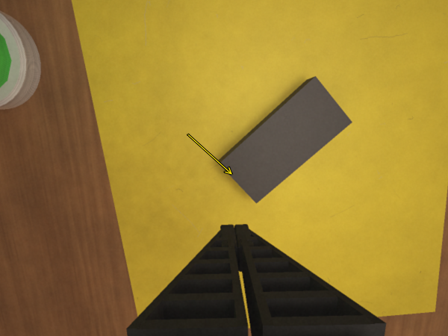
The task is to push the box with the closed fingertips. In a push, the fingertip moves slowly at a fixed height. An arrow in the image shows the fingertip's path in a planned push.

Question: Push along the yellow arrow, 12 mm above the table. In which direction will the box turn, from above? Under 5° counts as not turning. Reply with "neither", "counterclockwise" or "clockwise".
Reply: counterclockwise
